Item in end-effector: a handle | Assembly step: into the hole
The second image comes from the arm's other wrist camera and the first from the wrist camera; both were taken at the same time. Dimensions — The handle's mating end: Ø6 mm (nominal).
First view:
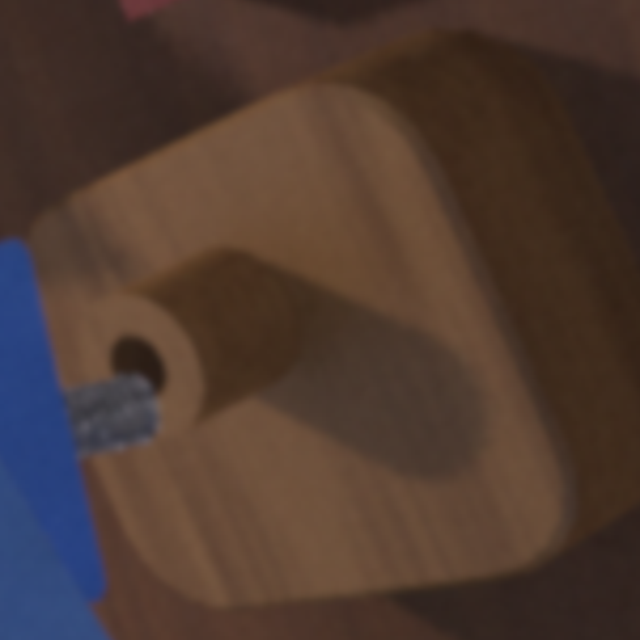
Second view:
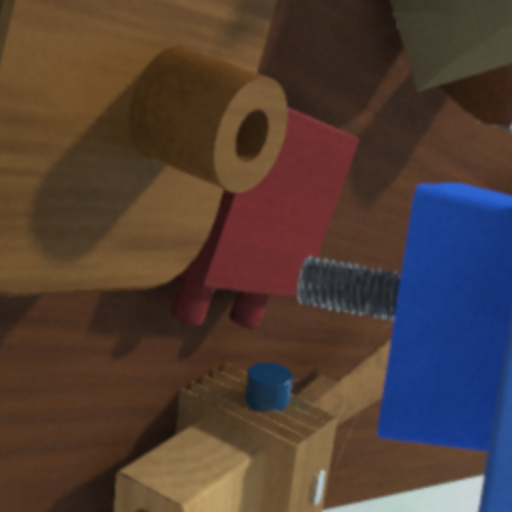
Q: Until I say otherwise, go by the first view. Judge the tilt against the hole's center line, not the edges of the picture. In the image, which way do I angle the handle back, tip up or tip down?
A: Tip up
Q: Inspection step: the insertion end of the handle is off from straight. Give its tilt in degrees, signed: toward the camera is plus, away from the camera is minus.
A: 8°
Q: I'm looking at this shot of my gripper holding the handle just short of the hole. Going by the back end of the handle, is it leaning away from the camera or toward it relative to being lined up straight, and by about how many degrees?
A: Away from the camera, 8°
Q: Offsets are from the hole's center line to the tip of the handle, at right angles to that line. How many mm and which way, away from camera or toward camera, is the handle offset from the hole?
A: 13.2 mm toward the camera.
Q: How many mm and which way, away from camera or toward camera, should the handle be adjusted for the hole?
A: 13.2 mm away from the camera.
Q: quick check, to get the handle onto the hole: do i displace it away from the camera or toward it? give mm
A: away from the camera, 13.2 mm
